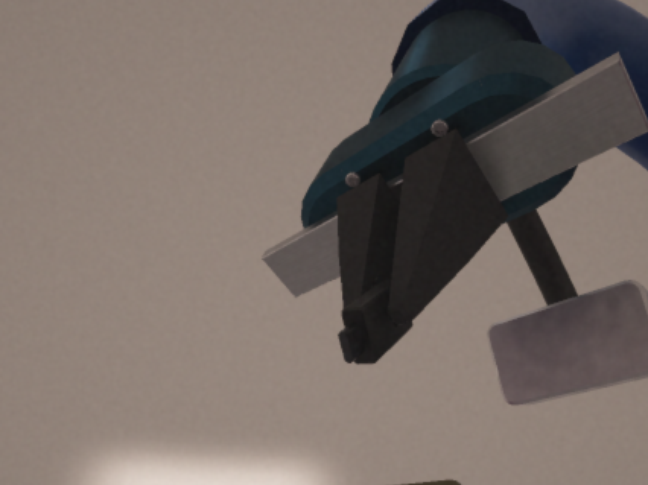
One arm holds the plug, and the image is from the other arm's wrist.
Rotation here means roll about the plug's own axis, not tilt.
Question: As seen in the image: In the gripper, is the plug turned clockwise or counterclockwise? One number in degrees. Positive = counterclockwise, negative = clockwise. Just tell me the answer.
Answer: -14
